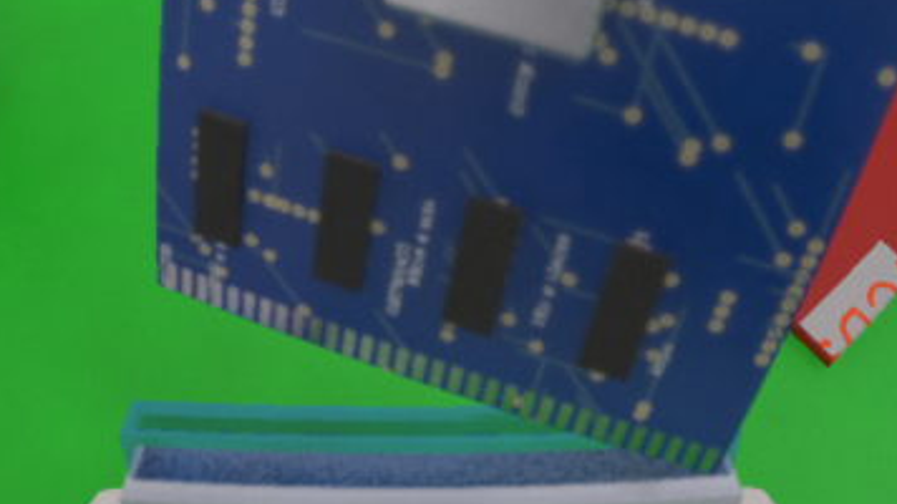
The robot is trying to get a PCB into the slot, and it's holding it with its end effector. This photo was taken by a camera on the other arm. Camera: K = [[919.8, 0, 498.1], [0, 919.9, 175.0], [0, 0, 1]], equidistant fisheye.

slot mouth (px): (431, 424)
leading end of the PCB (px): (424, 380)
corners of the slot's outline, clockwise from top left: (144, 410), (715, 407), (721, 422), (139, 425)
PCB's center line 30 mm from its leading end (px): (477, 137)
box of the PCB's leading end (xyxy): [165, 281, 705, 474]
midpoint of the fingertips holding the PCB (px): (502, 13)
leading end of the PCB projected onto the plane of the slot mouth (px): (425, 423)
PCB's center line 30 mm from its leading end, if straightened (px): (424, 117)
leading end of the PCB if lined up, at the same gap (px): (430, 380)
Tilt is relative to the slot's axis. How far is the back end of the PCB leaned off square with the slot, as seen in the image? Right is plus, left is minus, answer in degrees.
9°
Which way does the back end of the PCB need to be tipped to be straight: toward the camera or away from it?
The back end needs to be tipped away from the camera.
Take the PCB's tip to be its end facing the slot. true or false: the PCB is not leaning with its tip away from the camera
false
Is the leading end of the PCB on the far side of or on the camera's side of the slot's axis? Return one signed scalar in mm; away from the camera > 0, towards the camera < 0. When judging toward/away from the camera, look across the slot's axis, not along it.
0.1
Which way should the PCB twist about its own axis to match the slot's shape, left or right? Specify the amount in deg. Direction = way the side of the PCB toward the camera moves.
right, 18 degrees
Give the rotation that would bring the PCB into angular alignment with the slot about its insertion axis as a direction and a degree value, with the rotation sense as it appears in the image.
anticlockwise 18 deg
